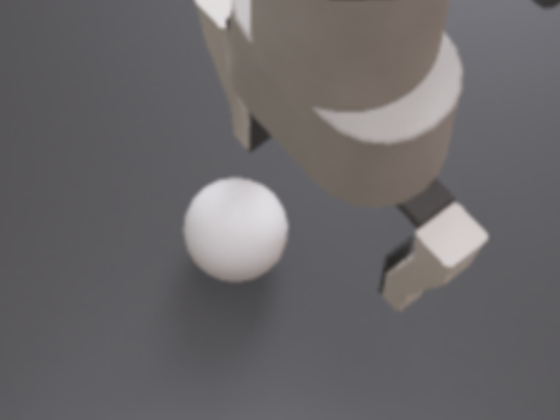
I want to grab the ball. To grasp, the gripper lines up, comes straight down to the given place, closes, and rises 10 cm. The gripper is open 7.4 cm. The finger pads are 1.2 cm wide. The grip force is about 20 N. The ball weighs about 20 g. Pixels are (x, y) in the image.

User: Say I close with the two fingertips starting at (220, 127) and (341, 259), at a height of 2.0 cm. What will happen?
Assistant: It slips out as the fingers close.
